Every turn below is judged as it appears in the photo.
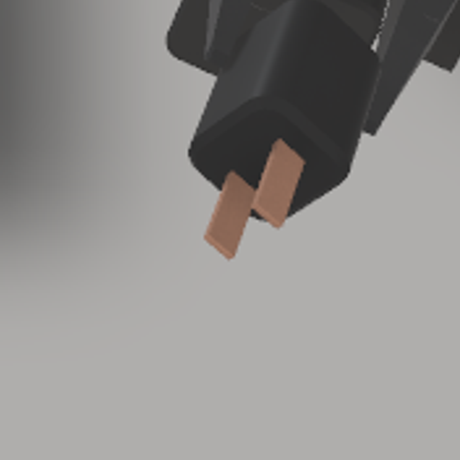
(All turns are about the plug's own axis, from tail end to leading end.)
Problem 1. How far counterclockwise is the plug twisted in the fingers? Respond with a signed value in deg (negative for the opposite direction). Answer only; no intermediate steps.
-23.0
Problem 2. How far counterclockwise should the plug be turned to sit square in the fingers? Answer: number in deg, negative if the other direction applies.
23.0
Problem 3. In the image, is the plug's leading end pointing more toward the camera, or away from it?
Toward
